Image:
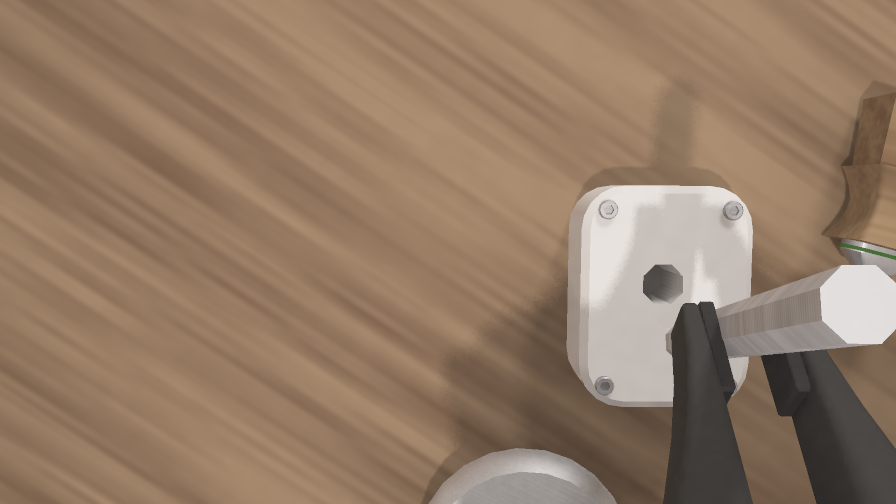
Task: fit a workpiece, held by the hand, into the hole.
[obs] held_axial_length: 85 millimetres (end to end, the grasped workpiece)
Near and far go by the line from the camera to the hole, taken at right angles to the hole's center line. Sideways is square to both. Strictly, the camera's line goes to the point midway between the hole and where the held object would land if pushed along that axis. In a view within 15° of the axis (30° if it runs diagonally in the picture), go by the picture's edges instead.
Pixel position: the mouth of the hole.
[663, 284]
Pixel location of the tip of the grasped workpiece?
[685, 342]
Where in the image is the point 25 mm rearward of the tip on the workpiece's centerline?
[714, 335]
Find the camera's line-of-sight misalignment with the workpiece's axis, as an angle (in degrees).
12
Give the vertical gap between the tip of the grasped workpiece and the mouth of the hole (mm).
18.2
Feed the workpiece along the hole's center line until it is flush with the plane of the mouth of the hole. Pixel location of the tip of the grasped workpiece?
[661, 327]
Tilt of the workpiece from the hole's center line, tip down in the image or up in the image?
Down
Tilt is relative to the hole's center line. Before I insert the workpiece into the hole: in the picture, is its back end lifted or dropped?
Lifted
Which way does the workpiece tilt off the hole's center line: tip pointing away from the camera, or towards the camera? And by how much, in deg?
11° away
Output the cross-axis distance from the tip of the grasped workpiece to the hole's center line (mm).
9.7
